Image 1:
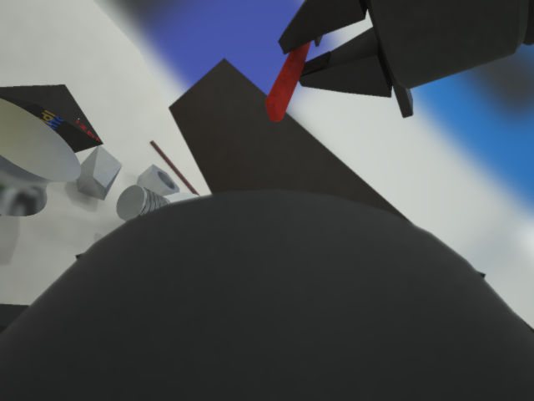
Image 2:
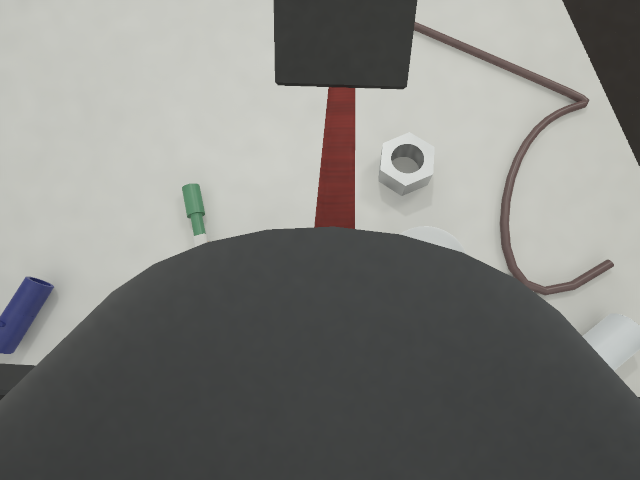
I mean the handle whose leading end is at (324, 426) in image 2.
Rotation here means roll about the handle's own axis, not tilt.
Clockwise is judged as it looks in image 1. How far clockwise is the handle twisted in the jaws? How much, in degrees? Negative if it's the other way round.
13
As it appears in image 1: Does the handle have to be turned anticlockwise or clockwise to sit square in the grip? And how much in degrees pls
13 deg anticlockwise
